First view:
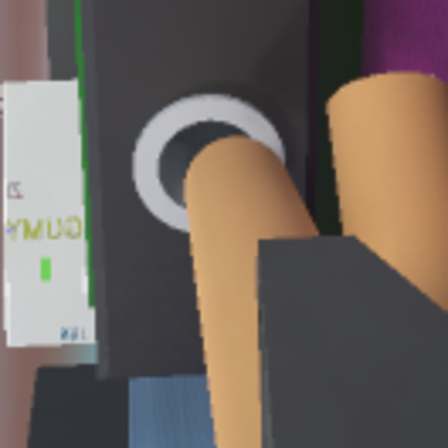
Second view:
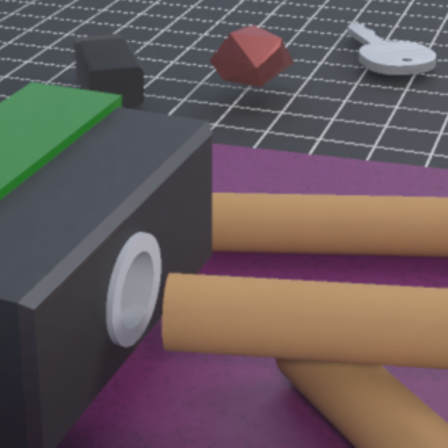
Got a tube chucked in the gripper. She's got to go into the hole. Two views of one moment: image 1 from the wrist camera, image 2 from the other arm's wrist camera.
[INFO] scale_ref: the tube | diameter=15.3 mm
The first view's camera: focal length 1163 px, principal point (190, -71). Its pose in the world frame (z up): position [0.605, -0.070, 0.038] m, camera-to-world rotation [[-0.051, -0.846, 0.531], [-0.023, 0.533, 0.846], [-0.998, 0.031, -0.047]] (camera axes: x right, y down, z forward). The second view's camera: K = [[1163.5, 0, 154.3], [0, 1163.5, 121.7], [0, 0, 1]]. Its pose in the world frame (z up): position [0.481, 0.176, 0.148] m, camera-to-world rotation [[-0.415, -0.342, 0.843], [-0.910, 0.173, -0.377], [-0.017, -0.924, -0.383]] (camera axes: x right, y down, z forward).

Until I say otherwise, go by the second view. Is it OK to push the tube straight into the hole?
No. Swing the tube's back end 9° down in the image and 12° toward the camera, pivoting on its tip. Move the tube 3 mm up in the image and 2 mm toward the camera. Then guide it straight in.
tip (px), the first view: (236, 188)
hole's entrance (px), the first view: (209, 167)
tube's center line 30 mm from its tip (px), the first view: (256, 250)
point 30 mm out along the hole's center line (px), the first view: (226, 281)
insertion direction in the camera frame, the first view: [-0.05, -0.28, 0.96]
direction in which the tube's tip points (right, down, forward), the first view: [-0.04, -0.03, 1.00]
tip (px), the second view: (168, 311)
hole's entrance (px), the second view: (137, 290)
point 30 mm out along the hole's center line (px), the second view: (280, 321)
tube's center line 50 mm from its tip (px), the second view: (425, 327)
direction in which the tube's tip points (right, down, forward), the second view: [-0.99, -0.03, 0.16]
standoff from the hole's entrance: 7 mm
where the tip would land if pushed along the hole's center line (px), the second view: (138, 305)
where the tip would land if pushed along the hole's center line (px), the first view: (232, 166)

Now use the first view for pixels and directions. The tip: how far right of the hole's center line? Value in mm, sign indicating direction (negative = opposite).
3

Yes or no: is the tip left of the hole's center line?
no
